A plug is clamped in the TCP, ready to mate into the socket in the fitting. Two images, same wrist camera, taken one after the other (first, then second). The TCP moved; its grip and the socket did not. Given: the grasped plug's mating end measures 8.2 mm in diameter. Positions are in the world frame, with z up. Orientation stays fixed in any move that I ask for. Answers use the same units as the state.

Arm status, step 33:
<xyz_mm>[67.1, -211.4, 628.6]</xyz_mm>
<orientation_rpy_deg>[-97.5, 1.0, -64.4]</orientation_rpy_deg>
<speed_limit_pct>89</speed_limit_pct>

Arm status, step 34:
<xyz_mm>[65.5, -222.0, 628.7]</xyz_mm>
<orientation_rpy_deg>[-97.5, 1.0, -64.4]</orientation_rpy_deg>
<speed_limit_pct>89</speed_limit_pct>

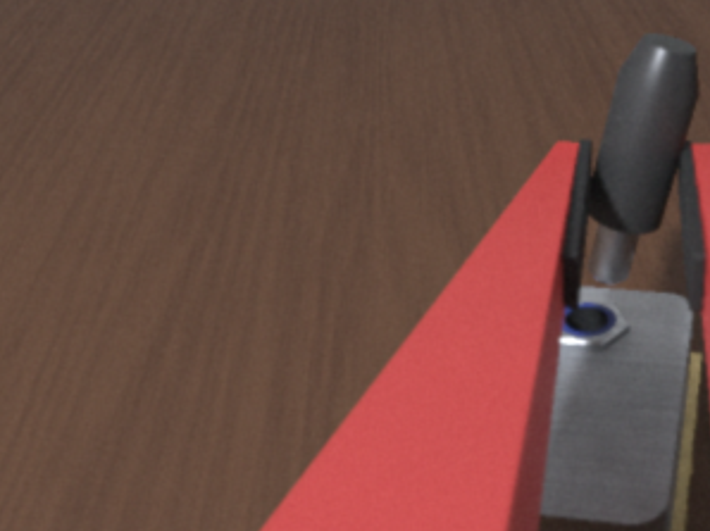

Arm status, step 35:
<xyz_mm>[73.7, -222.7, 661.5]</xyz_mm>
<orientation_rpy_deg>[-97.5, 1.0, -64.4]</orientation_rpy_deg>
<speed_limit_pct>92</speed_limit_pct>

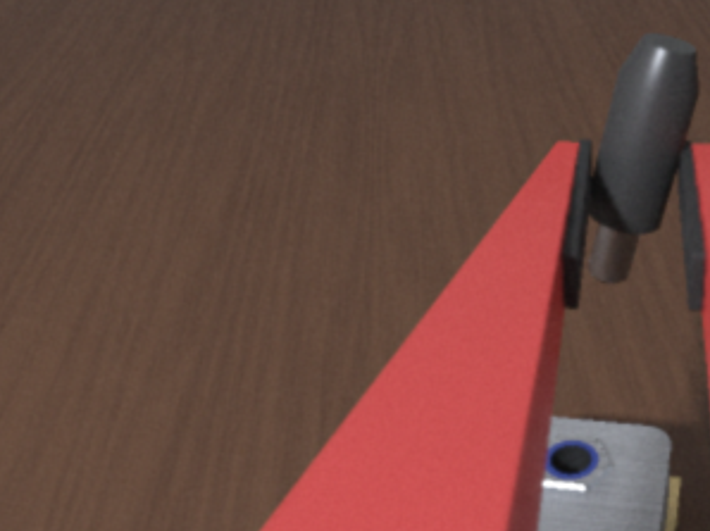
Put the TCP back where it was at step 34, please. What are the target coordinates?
[65.5, -222.0, 628.7]

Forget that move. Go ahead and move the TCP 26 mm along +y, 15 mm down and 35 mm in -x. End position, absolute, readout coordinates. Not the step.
[38.7, -196.7, 646.5]
